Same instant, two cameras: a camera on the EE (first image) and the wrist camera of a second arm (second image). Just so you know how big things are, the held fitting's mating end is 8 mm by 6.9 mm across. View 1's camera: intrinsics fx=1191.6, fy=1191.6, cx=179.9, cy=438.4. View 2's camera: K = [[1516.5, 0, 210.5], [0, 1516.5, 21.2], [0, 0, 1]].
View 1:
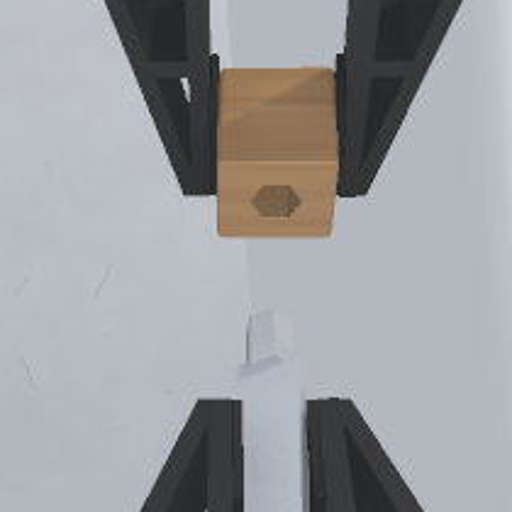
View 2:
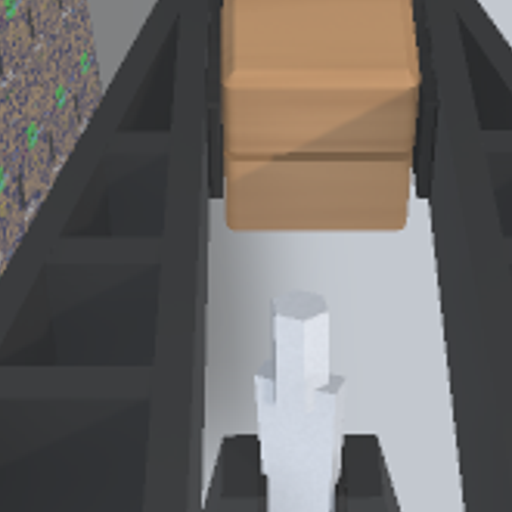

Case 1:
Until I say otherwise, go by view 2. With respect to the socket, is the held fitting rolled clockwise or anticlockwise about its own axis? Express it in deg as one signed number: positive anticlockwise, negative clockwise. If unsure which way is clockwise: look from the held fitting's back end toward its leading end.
23
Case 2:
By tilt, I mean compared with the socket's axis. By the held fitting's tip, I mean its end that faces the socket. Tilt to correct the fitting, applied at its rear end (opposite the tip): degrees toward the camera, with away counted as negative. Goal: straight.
-21°
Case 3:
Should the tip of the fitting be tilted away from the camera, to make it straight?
No
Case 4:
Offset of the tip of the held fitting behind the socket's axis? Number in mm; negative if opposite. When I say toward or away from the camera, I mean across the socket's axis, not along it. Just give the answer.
0.6
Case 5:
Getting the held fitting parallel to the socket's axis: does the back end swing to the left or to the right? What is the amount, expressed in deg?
2° left
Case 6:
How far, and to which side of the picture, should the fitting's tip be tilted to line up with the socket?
2° to the right
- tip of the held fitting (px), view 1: (269, 328)
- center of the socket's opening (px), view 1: (275, 202)
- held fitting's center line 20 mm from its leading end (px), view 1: (272, 400)
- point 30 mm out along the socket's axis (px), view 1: (277, 344)
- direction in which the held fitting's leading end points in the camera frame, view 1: [0.04, -0.61, 0.80]
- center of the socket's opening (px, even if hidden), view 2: (313, 169)
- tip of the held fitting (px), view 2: (299, 304)
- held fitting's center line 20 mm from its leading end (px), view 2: (300, 435)
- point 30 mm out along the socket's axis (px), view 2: (309, 326)
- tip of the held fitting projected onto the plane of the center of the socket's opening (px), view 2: (302, 165)
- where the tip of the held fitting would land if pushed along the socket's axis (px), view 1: (268, 205)
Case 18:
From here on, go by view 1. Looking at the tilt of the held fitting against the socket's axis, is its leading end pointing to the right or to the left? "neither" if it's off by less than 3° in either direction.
neither
